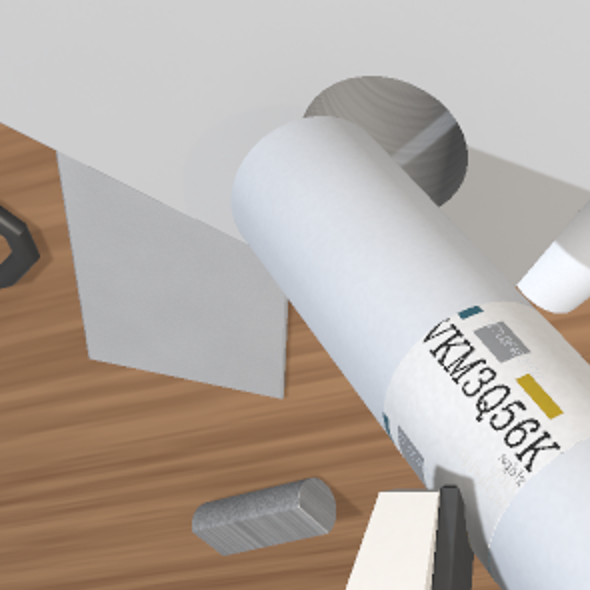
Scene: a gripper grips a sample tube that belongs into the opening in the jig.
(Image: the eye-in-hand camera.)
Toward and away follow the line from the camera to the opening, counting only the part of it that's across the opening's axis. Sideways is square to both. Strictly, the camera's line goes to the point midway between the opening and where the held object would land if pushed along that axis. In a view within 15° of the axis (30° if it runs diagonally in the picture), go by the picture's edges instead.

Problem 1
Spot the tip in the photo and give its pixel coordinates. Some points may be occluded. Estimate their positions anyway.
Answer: (308, 187)
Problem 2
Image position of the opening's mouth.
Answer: (384, 150)
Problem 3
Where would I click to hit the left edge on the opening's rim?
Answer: (301, 121)
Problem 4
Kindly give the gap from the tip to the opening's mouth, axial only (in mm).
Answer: 10
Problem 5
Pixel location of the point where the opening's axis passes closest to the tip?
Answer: (373, 190)
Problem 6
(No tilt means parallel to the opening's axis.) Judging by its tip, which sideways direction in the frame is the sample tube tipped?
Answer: Left
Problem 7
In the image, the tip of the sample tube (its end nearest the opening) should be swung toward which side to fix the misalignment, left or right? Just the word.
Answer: right
